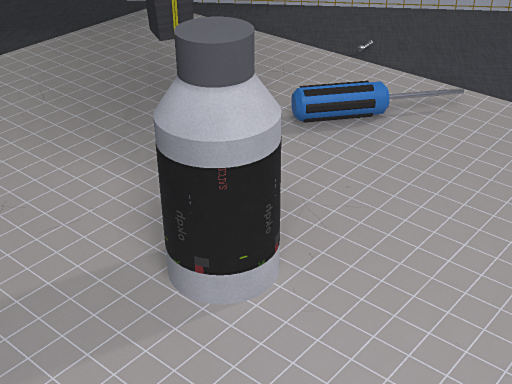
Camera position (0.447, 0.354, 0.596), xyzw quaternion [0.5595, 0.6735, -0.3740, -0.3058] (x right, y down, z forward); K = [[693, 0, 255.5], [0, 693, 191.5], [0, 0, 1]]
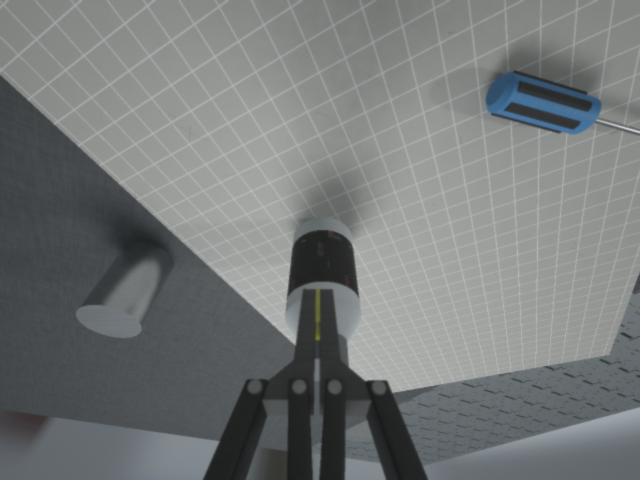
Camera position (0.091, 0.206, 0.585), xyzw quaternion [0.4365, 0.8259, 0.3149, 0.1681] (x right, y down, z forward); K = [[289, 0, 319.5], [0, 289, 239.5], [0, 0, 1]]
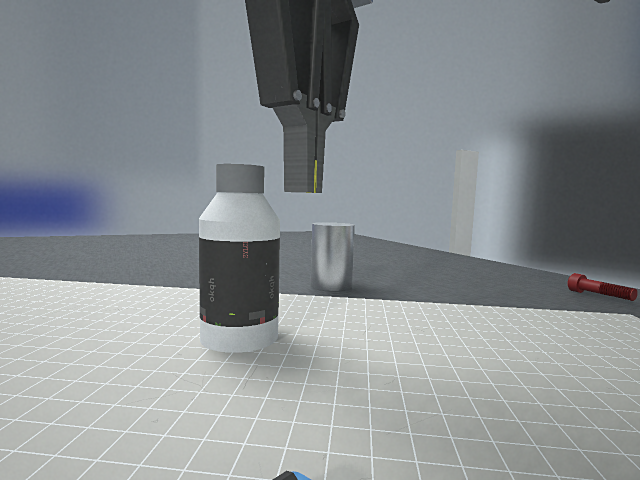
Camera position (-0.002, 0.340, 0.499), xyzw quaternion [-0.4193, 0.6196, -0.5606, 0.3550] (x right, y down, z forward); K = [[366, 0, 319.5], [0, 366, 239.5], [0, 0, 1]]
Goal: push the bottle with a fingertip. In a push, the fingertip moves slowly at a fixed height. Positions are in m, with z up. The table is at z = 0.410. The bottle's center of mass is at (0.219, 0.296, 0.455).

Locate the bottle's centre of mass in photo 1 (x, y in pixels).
(220, 176)
